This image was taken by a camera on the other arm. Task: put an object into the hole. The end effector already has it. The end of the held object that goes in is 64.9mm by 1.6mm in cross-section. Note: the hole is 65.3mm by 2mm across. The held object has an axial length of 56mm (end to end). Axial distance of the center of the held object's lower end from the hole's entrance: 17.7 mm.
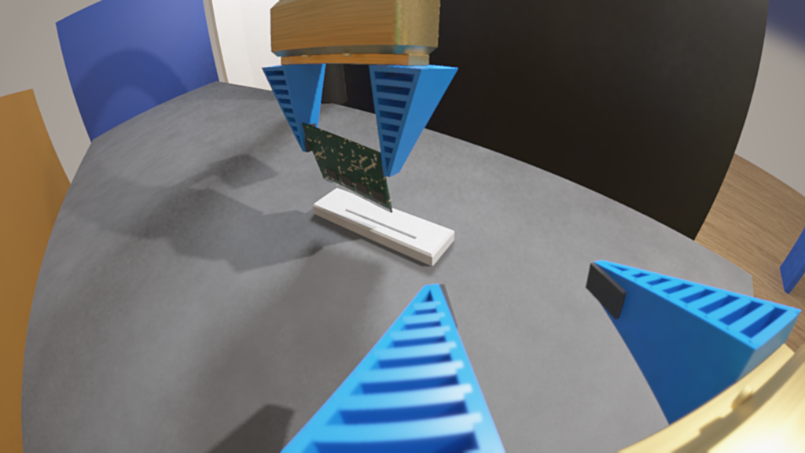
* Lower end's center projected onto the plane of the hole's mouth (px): (359, 214)
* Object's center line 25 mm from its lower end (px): (348, 170)

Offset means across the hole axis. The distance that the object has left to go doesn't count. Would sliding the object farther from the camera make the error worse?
Yes

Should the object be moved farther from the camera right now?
No

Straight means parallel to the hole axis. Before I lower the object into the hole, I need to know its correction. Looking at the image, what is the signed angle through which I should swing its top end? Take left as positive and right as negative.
-5°

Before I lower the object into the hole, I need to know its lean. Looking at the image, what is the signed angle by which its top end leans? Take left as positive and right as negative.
5°
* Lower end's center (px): (355, 194)
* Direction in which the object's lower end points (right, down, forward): [0.09, 0.54, 0.84]
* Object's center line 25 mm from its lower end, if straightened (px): (351, 163)

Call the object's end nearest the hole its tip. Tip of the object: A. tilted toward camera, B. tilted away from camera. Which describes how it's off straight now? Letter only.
B

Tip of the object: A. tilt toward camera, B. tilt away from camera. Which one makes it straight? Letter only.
A
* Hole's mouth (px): (377, 222)
